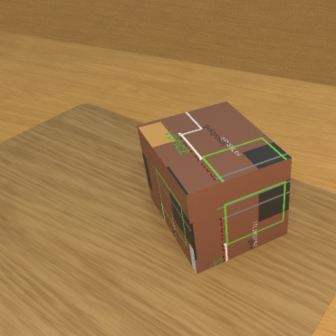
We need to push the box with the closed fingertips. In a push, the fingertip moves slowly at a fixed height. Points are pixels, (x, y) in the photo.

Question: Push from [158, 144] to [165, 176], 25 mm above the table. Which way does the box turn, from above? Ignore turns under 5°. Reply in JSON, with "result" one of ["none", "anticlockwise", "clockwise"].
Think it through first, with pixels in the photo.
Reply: In the photo, it goes mostly down.
The center of mass is at [213, 180]. Projected to the push's height, it's at [213, 187].
The push's line passes left of the center of mass.
Pushing down, left of the center of mass, turns it counterclockwise.
Answer: {"result": "anticlockwise"}
